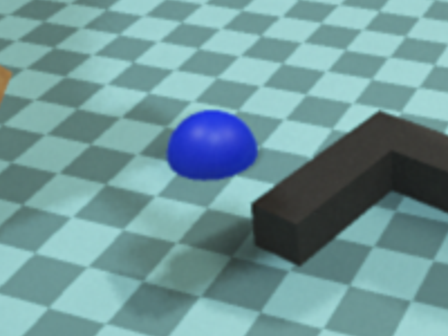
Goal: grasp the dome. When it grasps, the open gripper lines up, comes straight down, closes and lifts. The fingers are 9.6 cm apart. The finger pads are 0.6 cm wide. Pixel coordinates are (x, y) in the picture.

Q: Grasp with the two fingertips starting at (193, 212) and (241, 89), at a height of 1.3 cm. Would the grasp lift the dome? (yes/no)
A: no
